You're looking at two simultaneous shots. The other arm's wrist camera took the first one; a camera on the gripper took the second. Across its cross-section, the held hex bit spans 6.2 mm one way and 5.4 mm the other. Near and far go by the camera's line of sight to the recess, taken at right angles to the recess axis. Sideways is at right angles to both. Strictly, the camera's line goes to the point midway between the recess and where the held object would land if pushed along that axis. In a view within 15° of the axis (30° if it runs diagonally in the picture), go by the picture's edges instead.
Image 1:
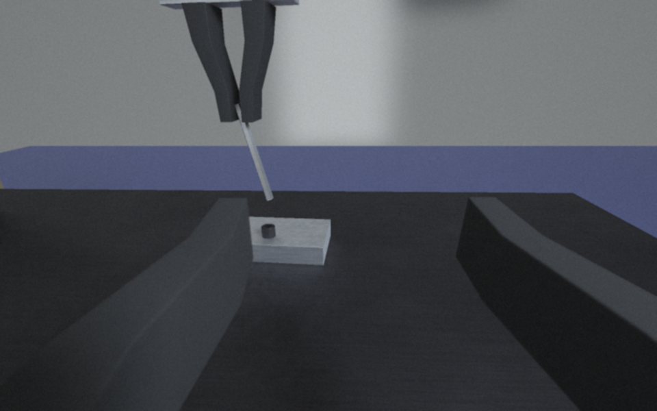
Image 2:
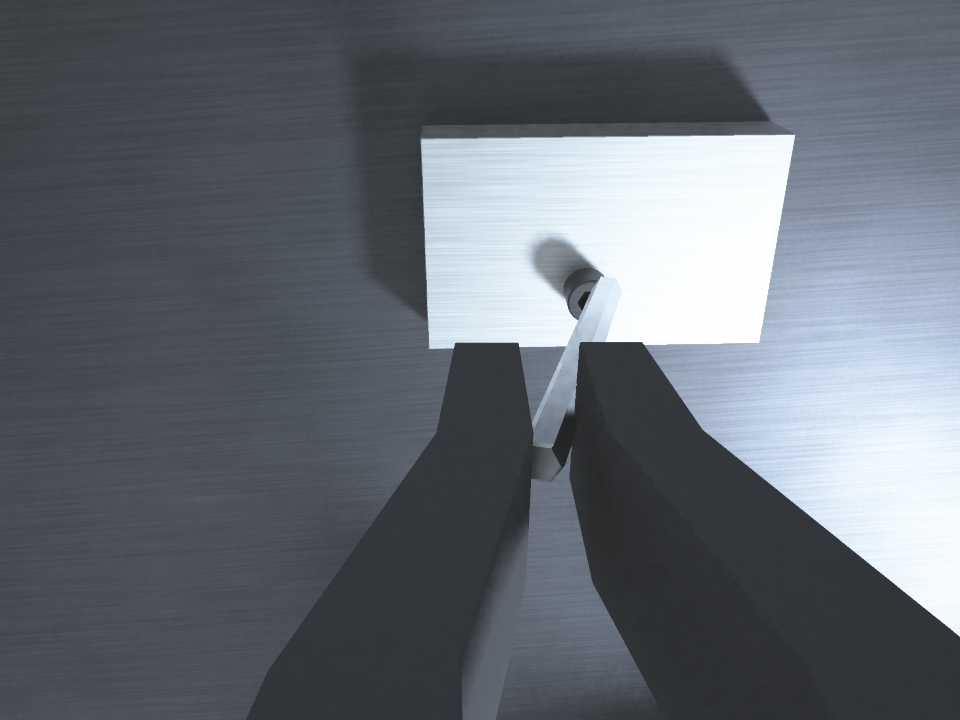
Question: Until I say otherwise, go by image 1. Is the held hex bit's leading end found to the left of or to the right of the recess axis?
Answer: Right

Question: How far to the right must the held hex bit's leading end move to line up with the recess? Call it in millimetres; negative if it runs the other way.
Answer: -3.2

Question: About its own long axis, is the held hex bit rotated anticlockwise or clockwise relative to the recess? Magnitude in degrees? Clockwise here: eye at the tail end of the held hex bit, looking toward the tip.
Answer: 1 degree clockwise

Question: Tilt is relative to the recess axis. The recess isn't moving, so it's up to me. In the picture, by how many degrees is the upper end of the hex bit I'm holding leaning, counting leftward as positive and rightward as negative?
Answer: 14°

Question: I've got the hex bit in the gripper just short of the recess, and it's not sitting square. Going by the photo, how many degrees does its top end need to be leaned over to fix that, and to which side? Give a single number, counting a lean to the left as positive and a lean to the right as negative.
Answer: -14°

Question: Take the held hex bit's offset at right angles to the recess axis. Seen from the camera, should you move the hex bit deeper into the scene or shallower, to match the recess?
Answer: Shallower

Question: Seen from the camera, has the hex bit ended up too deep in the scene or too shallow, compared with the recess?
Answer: Too deep

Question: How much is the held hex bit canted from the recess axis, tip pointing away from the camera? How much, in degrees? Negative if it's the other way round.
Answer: -10

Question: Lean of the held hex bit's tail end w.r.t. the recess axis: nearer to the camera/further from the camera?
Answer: Further

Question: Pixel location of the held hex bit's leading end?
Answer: (270, 199)

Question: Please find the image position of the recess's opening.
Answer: (268, 226)

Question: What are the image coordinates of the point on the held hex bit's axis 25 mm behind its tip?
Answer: (259, 169)

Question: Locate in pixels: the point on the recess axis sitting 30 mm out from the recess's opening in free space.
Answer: (265, 189)

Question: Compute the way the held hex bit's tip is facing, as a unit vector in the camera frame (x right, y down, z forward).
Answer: [0.28, 0.93, 0.23]

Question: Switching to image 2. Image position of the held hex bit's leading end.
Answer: (607, 289)

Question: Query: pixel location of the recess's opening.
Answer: (590, 302)

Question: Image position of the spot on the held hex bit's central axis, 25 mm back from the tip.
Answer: (592, 328)

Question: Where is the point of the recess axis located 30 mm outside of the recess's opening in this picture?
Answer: (613, 360)

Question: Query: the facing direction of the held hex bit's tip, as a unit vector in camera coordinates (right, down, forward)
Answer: [0.25, -0.36, 0.90]

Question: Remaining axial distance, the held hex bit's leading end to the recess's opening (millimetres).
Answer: 18.5 mm

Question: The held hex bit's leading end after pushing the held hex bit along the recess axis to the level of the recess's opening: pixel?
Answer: (593, 258)

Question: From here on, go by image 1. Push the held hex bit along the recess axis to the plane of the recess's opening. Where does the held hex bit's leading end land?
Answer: (271, 220)

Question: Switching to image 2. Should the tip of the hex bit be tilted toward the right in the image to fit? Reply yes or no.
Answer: no

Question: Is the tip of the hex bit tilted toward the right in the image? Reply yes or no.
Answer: yes

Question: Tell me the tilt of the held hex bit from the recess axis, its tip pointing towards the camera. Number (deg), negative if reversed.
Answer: -12

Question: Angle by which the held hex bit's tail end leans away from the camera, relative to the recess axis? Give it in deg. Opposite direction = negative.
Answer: -12
